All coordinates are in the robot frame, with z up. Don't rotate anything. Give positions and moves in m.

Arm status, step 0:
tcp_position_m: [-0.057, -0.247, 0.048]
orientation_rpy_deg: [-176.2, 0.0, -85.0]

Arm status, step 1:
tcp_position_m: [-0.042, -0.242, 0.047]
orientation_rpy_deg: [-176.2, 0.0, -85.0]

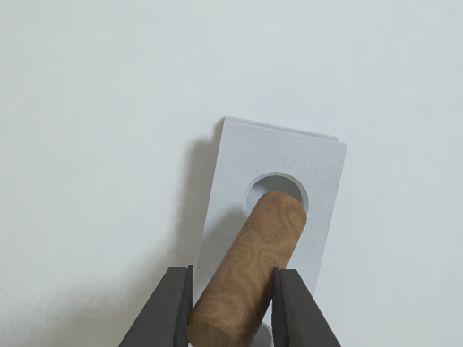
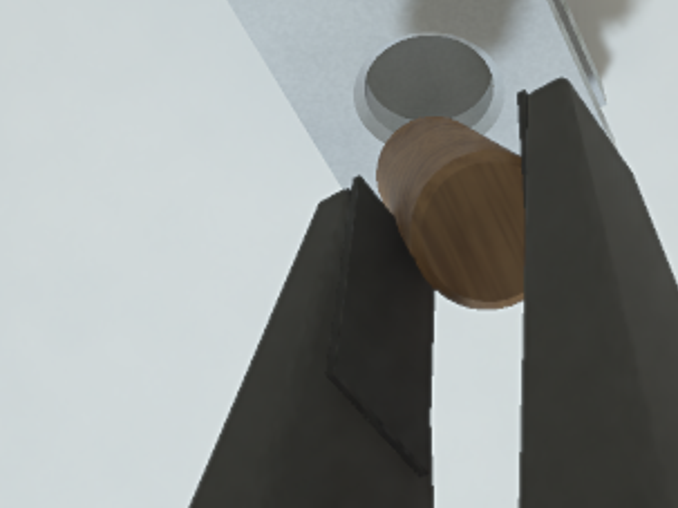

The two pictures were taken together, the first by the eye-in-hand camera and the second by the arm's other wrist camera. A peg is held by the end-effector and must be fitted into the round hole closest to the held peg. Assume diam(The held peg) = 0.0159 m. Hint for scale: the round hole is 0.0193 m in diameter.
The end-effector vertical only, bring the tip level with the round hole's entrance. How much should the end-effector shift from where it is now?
[0.000, 0.000, -0.015]

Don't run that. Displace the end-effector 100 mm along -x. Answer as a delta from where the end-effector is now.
[-0.100, 0.000, 0.000]

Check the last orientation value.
[-176.2, 0.0, -85.0]

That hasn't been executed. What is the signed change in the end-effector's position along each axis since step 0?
[0.015, 0.005, -0.001]
